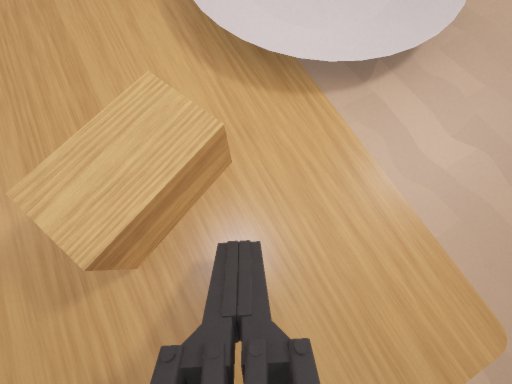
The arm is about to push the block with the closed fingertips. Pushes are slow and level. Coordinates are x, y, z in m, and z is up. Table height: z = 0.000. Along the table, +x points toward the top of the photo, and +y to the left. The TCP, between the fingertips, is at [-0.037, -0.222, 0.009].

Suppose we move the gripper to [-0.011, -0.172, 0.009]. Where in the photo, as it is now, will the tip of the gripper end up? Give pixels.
[155, 207]

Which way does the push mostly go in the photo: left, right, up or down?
left

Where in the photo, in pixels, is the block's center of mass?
[142, 174]

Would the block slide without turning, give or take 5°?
No

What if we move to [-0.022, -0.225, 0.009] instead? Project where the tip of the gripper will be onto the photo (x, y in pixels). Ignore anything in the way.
[246, 226]
